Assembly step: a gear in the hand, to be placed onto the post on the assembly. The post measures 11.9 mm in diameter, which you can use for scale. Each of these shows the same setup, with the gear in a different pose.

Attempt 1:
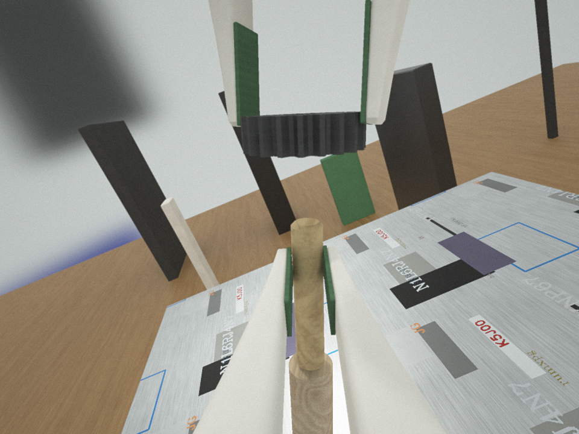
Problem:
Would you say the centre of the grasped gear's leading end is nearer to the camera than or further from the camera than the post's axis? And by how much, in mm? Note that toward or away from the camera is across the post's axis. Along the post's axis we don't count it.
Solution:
4.0 mm nearer
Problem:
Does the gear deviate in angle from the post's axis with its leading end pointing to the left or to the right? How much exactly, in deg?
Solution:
0.0°
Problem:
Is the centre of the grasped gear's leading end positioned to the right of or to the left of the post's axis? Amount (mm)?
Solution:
0.3 mm left
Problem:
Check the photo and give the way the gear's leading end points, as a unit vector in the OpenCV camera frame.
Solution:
[0.04, 0.95, 0.31]

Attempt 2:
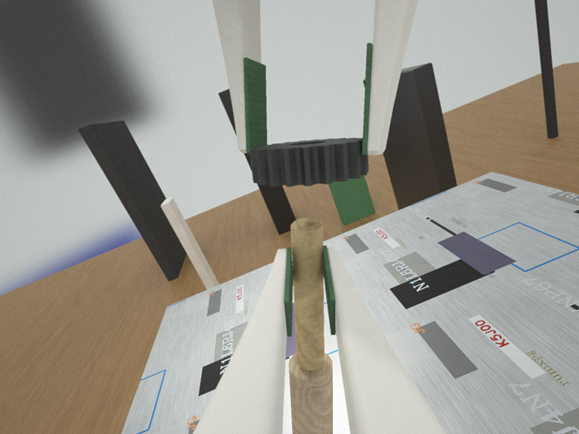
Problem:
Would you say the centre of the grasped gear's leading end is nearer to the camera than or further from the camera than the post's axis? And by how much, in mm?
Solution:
0.1 mm nearer
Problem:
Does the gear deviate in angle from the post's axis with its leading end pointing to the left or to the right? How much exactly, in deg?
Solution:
2.5° right
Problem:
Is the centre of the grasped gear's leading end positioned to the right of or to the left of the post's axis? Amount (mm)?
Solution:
1.6 mm right
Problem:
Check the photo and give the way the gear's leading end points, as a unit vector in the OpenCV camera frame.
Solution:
[0.08, 0.96, 0.27]

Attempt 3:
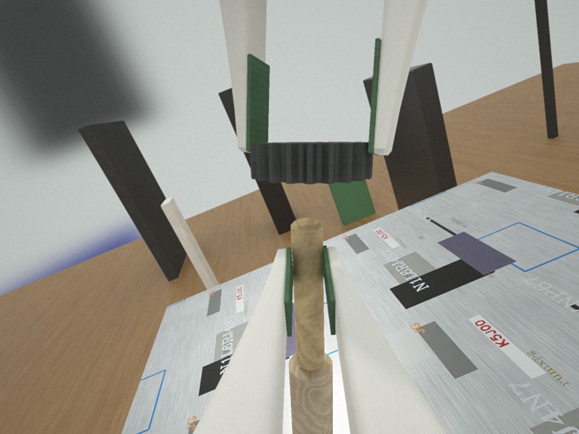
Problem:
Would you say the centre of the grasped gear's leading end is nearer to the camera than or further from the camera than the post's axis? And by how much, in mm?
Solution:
5.0 mm nearer
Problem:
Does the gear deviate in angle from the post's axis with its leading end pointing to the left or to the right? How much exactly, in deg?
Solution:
1.7° left
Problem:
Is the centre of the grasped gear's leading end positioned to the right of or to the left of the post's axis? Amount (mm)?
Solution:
1.9 mm right
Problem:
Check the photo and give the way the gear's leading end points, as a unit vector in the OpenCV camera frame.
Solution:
[0.01, 0.97, 0.23]
